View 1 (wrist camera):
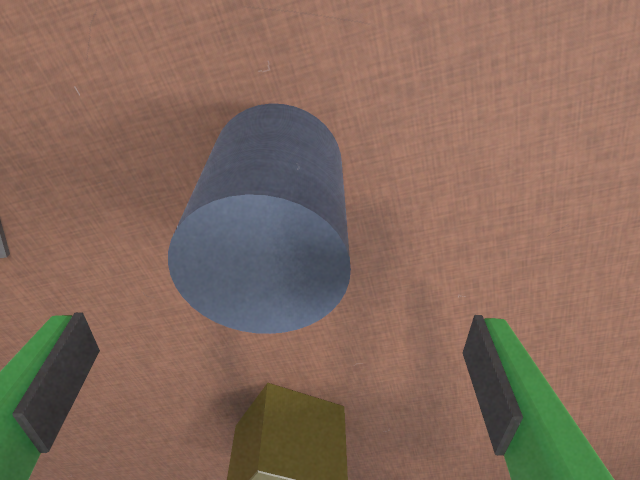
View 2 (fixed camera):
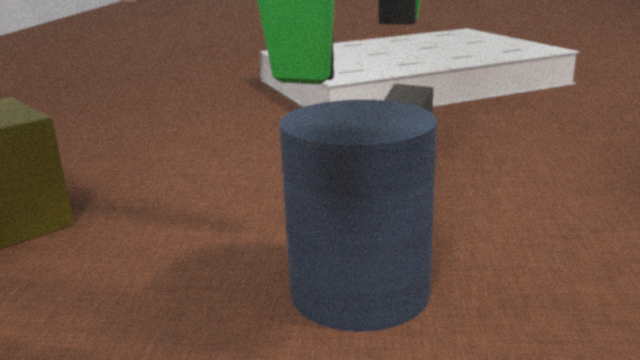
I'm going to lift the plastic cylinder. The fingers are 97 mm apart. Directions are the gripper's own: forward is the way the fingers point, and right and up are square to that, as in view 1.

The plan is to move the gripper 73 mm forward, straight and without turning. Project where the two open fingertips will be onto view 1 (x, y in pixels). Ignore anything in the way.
(170, 188) and (417, 190)

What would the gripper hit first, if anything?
Nothing

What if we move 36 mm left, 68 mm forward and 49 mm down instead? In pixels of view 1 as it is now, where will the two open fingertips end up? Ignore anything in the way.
(108, 288) and (325, 290)
